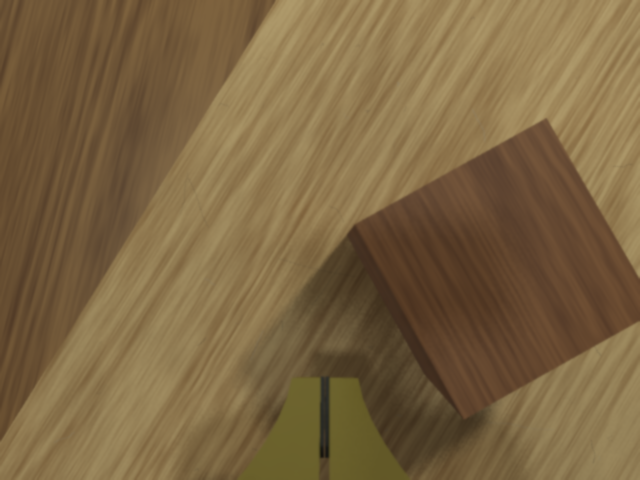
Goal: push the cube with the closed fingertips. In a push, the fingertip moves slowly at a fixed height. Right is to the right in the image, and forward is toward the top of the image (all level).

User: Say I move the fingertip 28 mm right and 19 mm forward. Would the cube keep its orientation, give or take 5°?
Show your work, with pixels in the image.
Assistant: The push goes from (324, 382) to (439, 305).
In the image, it goes mostly right.
The center of mass is at (475, 266). Projected to the push's height, it's at (498, 266).
The push's line passes through the center of mass.
Pushing right, through the center of mass, slides it with almost no turn.
Answer: Yes

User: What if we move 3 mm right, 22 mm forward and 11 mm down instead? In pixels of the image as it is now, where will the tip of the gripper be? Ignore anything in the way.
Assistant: (336, 291)

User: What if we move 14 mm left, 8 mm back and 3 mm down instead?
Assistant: (267, 410)
